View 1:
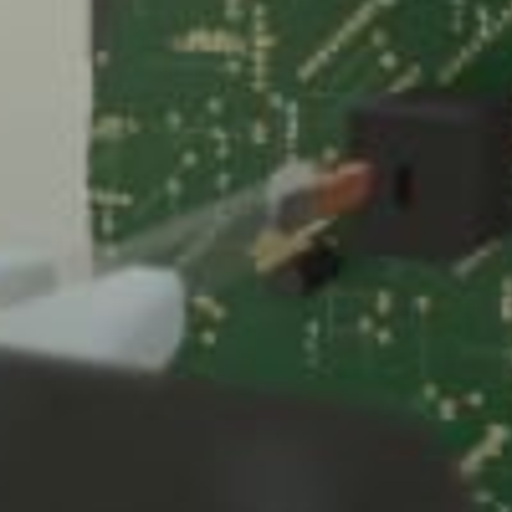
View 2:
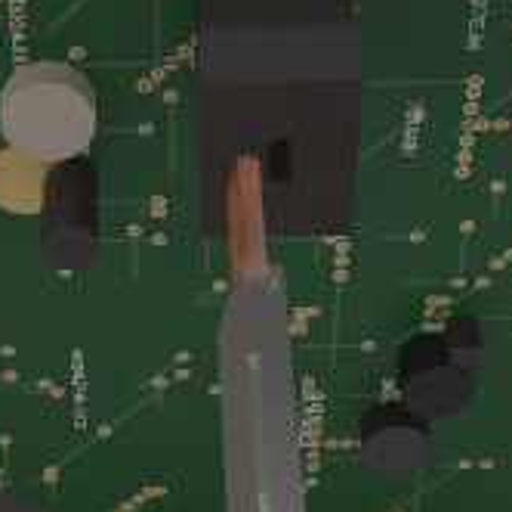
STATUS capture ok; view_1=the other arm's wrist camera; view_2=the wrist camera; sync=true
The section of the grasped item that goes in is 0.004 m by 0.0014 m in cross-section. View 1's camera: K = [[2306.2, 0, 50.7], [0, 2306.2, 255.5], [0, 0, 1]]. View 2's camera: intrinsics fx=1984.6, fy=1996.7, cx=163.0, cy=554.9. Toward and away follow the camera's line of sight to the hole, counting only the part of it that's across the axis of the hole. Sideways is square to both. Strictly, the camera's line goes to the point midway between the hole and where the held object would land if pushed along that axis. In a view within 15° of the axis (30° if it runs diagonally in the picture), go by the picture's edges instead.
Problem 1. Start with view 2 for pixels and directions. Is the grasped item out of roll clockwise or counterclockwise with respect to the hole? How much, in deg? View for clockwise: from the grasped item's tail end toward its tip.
Clockwise, 13 degrees

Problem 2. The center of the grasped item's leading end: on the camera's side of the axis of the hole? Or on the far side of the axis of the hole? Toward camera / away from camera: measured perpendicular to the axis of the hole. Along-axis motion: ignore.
Camera's side
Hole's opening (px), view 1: (402, 187)
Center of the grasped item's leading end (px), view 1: (366, 176)
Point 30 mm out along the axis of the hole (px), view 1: (251, 260)
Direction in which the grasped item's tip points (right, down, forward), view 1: [0.54, -0.22, 0.81]
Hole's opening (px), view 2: (279, 162)
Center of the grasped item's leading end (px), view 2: (240, 165)
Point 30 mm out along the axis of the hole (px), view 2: (307, 475)
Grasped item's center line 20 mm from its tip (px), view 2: (254, 367)
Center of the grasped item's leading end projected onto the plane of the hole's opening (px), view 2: (239, 150)
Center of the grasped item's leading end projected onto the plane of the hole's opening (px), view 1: (374, 172)

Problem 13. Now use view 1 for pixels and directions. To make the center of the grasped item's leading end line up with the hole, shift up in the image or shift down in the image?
Down

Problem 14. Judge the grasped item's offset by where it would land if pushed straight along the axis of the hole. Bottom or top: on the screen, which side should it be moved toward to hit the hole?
bottom
